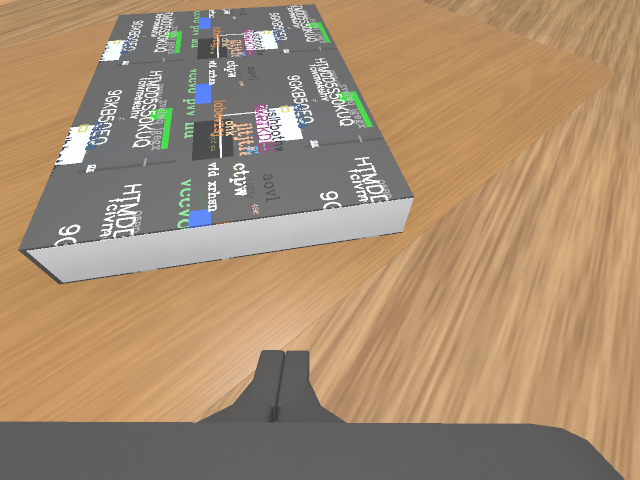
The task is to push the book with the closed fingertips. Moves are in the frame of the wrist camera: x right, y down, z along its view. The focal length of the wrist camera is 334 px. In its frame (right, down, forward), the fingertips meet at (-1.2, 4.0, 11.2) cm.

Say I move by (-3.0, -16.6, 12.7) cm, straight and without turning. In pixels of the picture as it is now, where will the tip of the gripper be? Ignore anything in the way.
(262, 63)

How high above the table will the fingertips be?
0.8 cm

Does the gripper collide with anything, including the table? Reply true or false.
true
